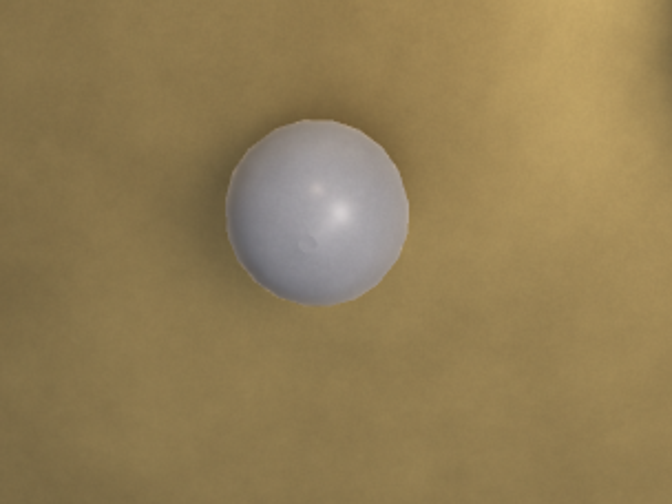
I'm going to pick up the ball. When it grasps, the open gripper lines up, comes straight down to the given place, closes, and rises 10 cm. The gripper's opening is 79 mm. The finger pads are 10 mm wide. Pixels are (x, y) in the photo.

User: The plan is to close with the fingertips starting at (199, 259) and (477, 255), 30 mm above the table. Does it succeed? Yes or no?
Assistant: Yes
